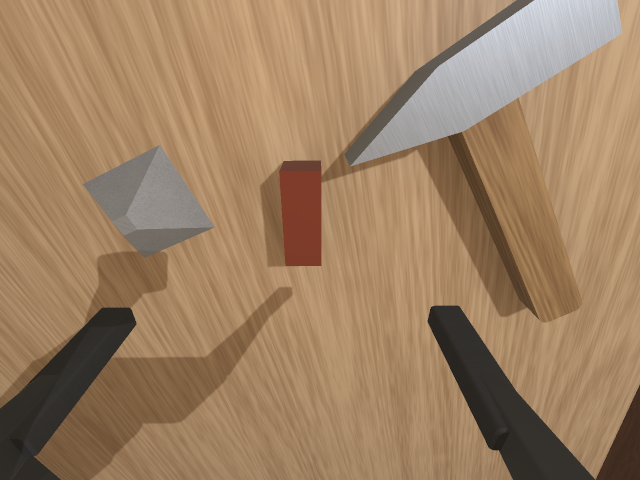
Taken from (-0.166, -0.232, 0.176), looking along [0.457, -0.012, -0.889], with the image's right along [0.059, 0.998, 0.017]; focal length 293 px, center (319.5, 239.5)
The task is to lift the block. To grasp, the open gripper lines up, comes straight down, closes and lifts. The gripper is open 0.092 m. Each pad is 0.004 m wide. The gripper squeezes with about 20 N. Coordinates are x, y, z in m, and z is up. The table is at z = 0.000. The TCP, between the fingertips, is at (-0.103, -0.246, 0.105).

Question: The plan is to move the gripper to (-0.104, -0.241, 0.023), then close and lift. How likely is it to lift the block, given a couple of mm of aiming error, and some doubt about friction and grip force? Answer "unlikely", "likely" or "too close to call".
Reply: too close to call

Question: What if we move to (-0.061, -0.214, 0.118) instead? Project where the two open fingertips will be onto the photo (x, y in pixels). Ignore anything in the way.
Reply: (251, 435) and (522, 431)

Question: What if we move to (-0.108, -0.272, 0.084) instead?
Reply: (91, 271) and (340, 270)

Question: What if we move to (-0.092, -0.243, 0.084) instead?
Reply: (181, 301) and (415, 300)

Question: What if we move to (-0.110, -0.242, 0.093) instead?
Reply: (159, 275) and (430, 274)
